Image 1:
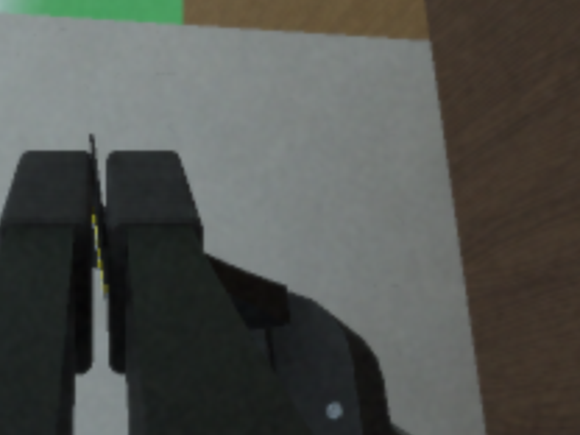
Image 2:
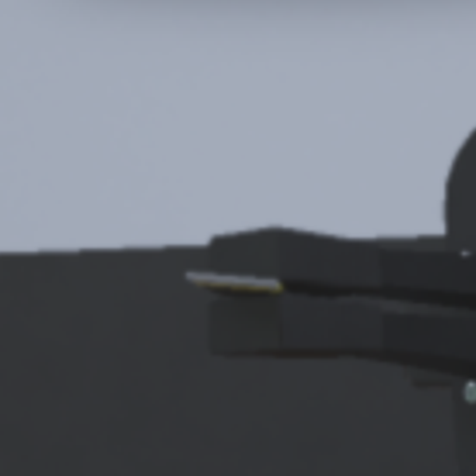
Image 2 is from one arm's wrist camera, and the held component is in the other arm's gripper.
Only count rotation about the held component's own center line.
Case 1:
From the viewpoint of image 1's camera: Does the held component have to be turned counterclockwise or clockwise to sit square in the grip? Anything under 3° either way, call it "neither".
Clockwise
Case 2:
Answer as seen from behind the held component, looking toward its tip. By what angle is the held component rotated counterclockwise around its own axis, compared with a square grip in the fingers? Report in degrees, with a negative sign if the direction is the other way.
7
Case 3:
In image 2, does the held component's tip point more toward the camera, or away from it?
Toward
